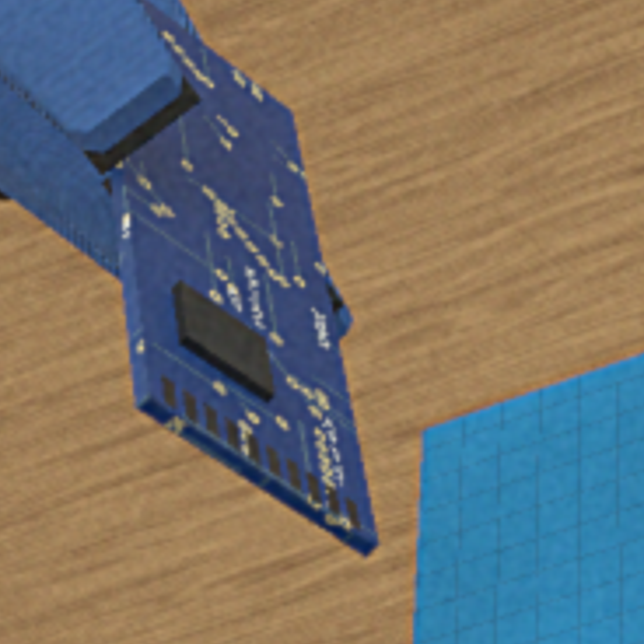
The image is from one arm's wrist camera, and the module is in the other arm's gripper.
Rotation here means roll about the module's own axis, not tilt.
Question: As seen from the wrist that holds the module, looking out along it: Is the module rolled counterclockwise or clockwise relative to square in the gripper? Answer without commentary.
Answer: Clockwise
